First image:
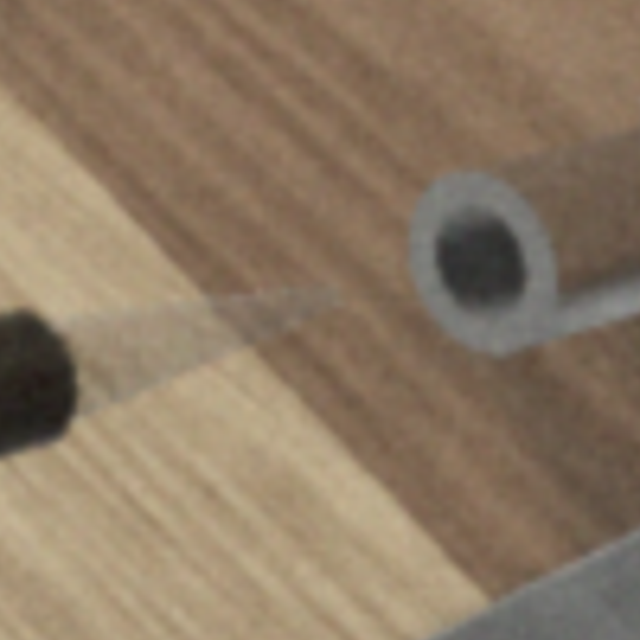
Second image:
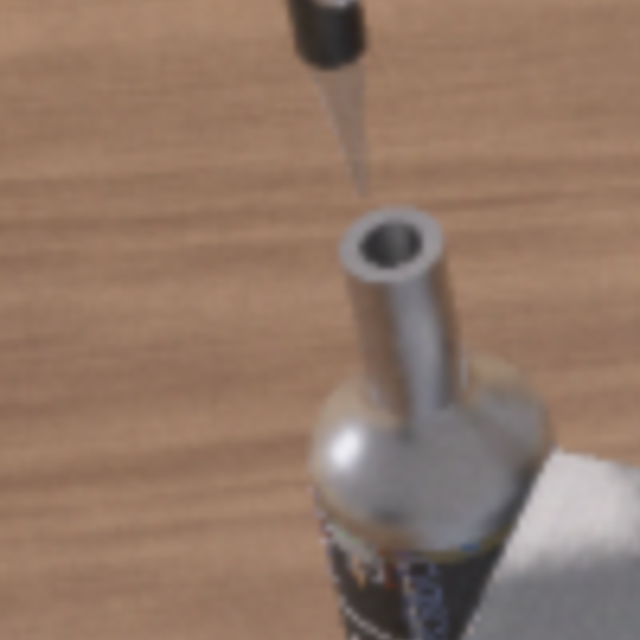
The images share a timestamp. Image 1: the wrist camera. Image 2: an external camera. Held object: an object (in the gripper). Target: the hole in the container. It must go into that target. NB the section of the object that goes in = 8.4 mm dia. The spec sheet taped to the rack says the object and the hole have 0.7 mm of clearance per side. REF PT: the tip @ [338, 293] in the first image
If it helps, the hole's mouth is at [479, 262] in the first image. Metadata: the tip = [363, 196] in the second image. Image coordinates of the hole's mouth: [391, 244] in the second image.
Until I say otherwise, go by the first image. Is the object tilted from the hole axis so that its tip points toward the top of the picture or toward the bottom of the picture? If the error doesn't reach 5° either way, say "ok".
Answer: ok
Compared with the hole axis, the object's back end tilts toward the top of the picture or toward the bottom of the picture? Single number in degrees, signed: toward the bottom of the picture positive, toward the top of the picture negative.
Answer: 0
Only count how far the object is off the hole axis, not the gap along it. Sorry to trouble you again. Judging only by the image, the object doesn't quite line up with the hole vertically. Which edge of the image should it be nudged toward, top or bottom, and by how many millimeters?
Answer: Bottom, 0.8 mm
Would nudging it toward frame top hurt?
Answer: Yes
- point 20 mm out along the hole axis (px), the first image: [302, 313]
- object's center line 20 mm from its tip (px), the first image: [149, 344]
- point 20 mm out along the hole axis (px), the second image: [373, 152]
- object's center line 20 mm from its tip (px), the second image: [343, 100]
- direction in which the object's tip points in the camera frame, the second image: [0.02, 0.73, 0.68]
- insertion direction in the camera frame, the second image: [0.01, 0.72, 0.69]
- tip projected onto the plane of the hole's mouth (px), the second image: [375, 255]
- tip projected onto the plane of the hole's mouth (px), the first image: [450, 261]
